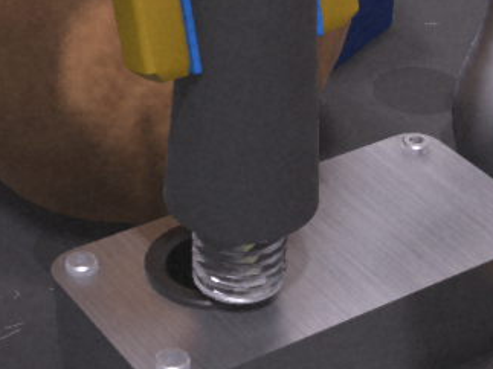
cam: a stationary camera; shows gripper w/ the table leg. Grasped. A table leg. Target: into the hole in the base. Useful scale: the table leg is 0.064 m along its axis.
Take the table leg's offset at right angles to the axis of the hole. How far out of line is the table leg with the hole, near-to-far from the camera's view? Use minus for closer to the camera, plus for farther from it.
-7 mm
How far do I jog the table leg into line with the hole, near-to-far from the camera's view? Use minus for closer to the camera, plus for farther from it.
+7 mm
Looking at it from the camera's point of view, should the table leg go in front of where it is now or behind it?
behind
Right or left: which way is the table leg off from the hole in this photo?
It's off to the right.
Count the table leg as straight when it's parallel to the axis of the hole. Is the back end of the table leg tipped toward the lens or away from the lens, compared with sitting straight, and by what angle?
Toward the lens, 2°
